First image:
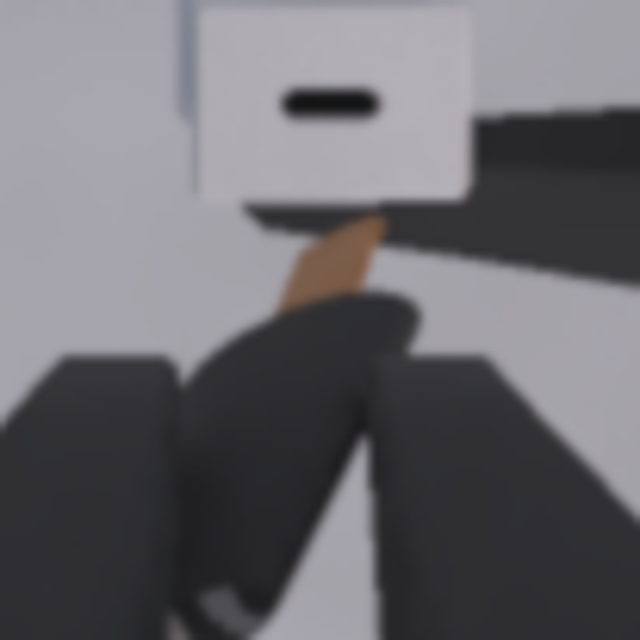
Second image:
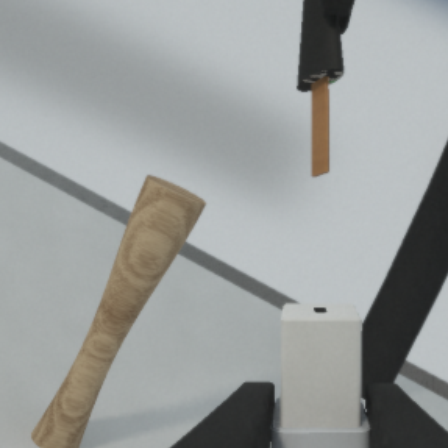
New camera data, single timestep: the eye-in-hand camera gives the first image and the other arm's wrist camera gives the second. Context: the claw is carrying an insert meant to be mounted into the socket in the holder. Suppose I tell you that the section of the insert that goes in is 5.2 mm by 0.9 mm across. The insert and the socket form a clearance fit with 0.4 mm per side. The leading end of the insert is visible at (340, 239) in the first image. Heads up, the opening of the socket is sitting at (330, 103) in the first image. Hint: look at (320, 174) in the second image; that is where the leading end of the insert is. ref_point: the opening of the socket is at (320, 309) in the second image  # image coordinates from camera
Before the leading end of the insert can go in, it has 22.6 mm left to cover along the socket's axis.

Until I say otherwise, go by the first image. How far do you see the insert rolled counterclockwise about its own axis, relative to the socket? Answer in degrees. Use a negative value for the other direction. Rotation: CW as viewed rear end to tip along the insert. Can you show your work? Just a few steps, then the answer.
Across its tip, its midline runs from (337, 231) to (344, 246)
Matched to the socket, that would run from (340, 231) to (340, 246)
So it's rolled about 29° counterclockwise
Final answer: 29

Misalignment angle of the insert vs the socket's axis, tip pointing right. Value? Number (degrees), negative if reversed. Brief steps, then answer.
Tip at (340, 239)
30 mm back along its center line: (249, 495)
If it were straight, that would be at (359, 492)
The difference has a component of 109.8 px left
At about 23.4 px/mm, that's 109.8 / 23.4 = 4.7 mm
Its rear end leans asin(4.7 / 30) = 9° that way, so its tip points right
Final answer: 9

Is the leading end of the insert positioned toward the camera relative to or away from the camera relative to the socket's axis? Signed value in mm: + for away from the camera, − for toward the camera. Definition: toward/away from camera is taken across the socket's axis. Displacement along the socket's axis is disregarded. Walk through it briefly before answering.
The first image: tip at (340, 239), socket at (330, 103)
The second image: tip at (320, 174), socket at (320, 309)
Let g be the gap along the axis, d the offset away from the first image's camera, and s the offset to the right in the first image
s ≈ 0.1 mm
In the first image it looks 7.1 mm out along the axis: 0.31 g + 0.95 d = 7.1
In the second image it looks 22.3 mm out along the axis: 0.99 g - 0.01 d - 0.15 s = 22.3
Solving: g = 22.5 mm, d = 0.1 mm
Final answer: 0.1

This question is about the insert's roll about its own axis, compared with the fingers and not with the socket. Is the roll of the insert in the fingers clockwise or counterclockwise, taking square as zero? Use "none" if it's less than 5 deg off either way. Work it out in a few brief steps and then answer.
Across its tip, its midline runs from (337, 231) to (344, 246)
Square in the fingers, that would run from (340, 231) to (340, 246)
So it's rolled about 29° counterclockwise
Final answer: counterclockwise
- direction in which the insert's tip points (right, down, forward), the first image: [0.16, -0.18, 0.97]
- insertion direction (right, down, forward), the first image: [0.01, -0.17, 0.99]
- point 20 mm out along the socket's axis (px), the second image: (321, 190)
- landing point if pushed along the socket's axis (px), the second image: (319, 310)
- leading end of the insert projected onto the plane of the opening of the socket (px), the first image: (331, 105)
